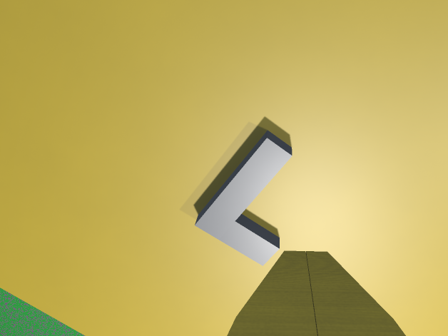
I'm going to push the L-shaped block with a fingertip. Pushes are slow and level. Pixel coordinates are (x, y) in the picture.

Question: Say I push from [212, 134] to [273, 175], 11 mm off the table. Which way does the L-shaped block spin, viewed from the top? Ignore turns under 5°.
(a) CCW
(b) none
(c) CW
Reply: c
